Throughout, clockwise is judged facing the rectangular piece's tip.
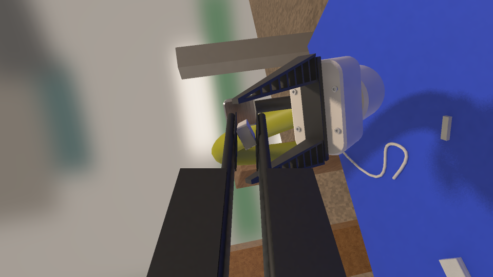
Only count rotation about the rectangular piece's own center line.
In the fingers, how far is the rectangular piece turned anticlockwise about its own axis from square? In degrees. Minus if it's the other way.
-28
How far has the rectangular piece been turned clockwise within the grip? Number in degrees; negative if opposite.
28
